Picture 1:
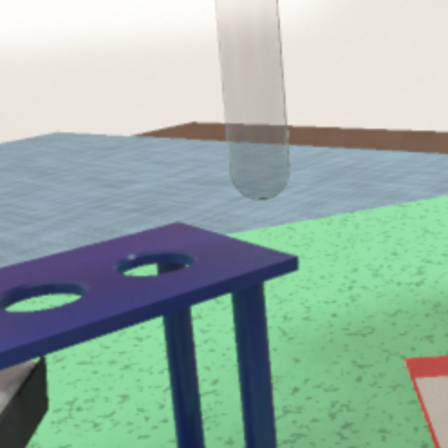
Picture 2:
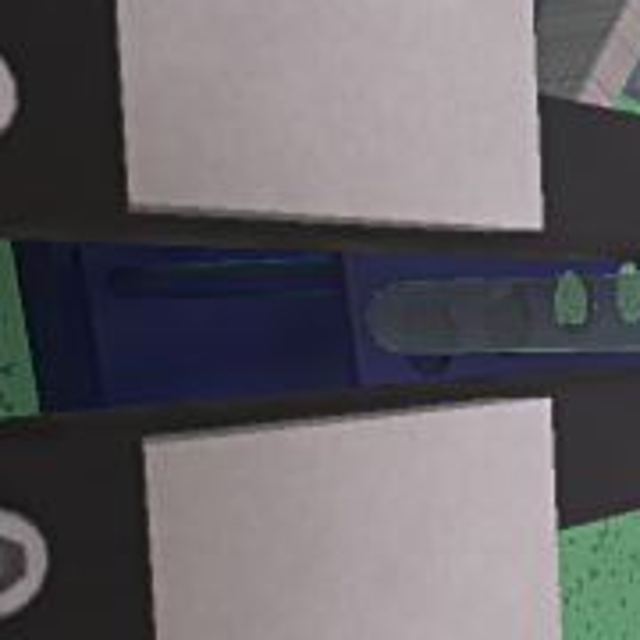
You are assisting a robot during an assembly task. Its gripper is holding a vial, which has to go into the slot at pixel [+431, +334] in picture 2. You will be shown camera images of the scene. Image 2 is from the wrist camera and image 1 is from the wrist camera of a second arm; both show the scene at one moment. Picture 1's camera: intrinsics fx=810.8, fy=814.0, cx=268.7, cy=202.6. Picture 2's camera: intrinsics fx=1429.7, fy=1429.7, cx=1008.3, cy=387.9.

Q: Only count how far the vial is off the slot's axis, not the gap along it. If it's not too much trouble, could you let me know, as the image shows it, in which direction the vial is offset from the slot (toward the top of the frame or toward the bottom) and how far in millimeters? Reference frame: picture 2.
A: Toward the top of the frame, 2.3 mm
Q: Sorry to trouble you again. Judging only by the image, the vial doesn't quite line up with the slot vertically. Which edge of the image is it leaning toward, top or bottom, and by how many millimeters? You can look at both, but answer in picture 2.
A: Top, 2.3 mm
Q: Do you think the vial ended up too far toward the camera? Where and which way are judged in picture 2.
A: Yes
